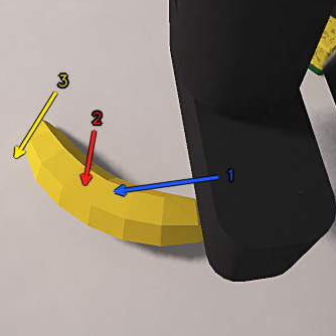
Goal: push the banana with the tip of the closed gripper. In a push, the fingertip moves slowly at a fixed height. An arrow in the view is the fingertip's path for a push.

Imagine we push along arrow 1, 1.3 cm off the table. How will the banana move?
It slides, and turns clockwise by about 10° (seen from above).
